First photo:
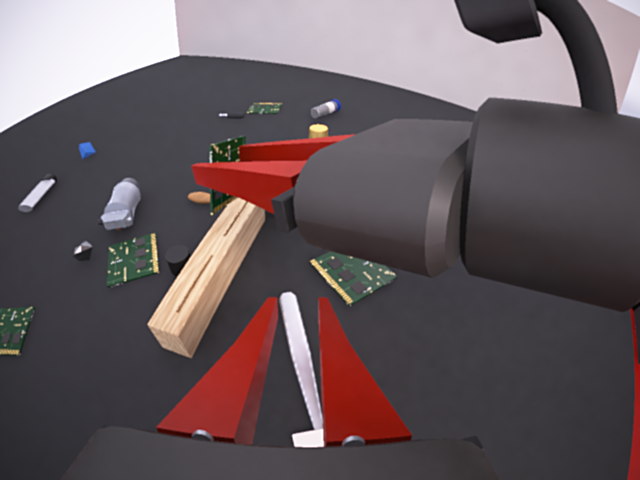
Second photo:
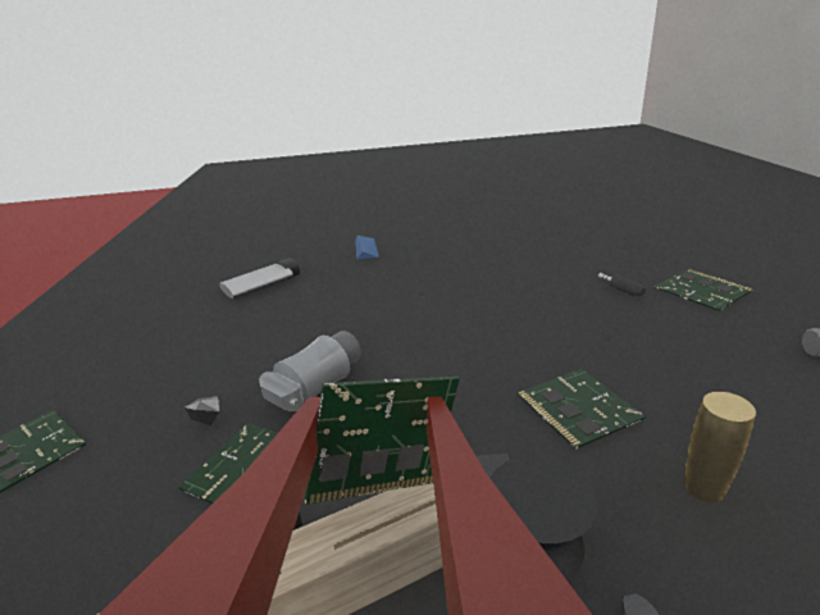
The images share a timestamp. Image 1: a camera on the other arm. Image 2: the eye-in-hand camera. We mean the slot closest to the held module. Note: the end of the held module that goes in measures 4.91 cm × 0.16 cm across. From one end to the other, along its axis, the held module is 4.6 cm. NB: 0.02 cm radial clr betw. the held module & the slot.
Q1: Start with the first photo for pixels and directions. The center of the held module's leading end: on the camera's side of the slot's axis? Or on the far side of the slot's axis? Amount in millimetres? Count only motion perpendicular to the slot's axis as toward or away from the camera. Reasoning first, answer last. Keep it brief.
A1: The first photo: leading end at [228, 203], slot at [238, 215]
The second photo: leading end at [372, 492], slot at [396, 518]
Let g be the gap along the axis, d the offset away from the first photo's camera, and s the offset to the right in the first photo
s ≈ -5.7 mm
In the first photo it looks 9.5 mm out along the axis: 0.79 g + 0.61 d + 0.01 s = 9.5
In the second photo it looks -7.6 mm across the axis (right is positive): 0.66 d + 0.75 s = -7.6
Solving: g = 16.0 mm, d = -5.0 mm
Final answer: Camera's side, 5.0 mm

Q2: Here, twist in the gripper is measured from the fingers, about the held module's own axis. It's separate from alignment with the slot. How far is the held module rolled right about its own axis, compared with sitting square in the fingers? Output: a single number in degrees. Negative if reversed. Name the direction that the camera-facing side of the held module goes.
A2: +24

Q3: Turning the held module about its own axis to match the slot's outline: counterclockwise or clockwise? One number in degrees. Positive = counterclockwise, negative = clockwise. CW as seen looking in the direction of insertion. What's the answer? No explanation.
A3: +1

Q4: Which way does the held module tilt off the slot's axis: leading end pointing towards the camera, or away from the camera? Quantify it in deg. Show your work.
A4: Leading end at [228, 203]
30 mm back along its center line: [228, 162]
If it were straight, that would be at [223, 167]
The difference has a component of 5.6 px away from the camera
At about 0.7 px/mm, that's 5.6 / 0.7 = 8.0 mm
Its rear end leans asin(8.0 / 30) = 15° that way, so its leading end points towards the camera
Final answer: Towards, 15°

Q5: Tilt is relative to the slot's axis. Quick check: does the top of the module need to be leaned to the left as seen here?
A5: Yes.

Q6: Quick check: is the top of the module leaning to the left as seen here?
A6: No.
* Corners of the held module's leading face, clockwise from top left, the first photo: [211, 214], [242, 193], [244, 194], [213, 215]
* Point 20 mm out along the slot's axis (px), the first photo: [235, 193]
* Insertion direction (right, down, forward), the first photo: [-0.04, 0.73, 0.68]
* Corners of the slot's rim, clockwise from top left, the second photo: [333, 544], [452, 491], [455, 494], [335, 548]
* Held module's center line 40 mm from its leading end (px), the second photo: [392, 396]
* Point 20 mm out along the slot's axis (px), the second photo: [392, 481]
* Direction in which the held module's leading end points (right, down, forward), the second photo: [-0.19, 0.92, 0.34]
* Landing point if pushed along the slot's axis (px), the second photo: [376, 521]
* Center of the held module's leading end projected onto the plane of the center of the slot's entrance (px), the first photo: [231, 220]

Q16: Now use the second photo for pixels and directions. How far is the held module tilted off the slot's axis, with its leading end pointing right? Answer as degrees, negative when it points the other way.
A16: -16

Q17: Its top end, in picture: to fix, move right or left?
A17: left
